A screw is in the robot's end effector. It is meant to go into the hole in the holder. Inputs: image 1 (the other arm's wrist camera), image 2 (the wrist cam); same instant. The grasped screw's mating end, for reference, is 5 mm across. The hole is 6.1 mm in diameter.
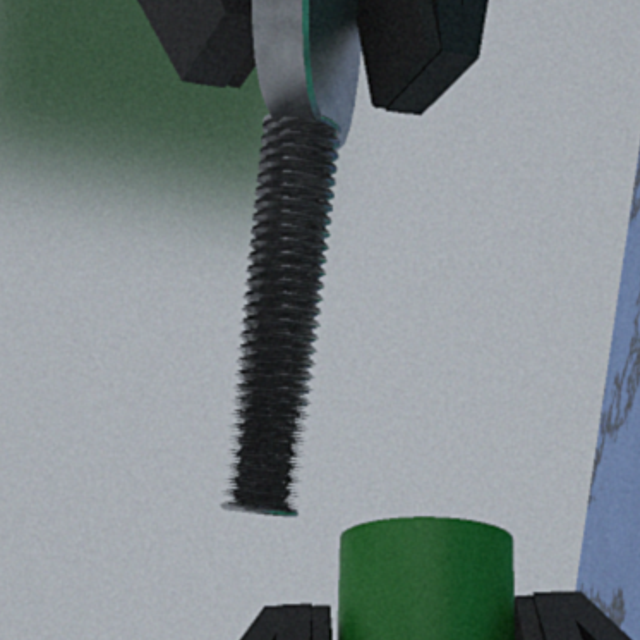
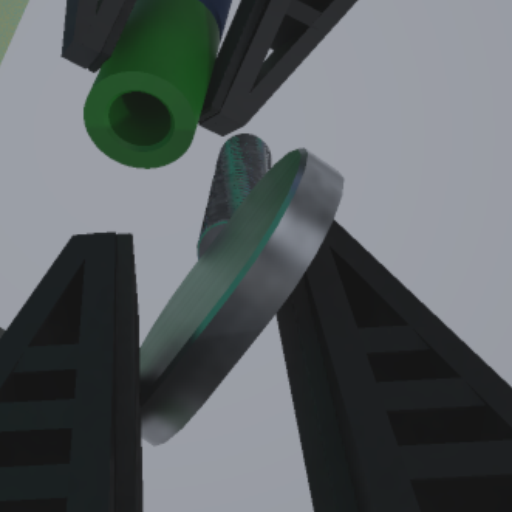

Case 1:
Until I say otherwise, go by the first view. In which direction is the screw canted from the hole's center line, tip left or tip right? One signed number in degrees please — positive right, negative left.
-5

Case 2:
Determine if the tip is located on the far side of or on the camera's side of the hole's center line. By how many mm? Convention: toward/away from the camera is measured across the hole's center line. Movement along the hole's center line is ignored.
2.2 mm to the camera's side

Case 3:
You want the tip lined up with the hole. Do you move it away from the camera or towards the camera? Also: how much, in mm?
2.2 mm away

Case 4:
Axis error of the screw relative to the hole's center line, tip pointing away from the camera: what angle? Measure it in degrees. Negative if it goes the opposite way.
17

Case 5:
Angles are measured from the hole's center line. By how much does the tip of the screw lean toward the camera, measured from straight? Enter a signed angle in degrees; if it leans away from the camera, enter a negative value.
-17°

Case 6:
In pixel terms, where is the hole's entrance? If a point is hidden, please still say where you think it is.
(426, 540)

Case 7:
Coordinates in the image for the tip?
(259, 513)

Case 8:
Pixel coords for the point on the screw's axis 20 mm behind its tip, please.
(295, 187)

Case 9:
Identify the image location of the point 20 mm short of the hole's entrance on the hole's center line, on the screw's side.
(427, 255)

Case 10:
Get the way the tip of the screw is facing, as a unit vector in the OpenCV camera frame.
[-0.11, 0.99, -0.01]

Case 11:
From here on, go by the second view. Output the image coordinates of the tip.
(245, 157)

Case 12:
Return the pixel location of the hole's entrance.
(138, 121)

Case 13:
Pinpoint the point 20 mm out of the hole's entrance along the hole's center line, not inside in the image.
(89, 255)

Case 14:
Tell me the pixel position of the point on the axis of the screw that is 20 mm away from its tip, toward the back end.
(233, 233)

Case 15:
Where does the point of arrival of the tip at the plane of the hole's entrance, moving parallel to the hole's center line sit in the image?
(246, 152)

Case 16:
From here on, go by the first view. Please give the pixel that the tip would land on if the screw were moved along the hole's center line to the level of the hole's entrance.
(258, 526)

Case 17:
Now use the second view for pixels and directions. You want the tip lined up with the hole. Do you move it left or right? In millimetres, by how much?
10.6 mm left

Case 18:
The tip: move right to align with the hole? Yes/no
No
